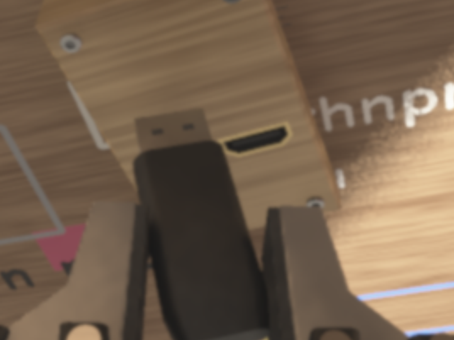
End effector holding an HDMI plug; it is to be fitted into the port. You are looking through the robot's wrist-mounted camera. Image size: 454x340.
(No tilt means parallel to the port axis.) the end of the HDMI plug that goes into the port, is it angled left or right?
left
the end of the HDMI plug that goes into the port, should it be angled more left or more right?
right
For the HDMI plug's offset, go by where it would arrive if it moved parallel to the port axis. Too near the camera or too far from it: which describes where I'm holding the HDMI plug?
Too near the camera.
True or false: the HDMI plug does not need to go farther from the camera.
False
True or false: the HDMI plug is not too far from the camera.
True
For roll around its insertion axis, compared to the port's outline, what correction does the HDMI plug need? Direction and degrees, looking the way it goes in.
Counterclockwise 22°
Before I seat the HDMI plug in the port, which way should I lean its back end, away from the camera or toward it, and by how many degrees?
Toward the camera, by 13 degrees.
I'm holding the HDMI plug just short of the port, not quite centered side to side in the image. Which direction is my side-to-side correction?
Rightward.
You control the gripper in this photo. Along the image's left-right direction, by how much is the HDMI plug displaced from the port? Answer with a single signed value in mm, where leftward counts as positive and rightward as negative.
+18.6 mm
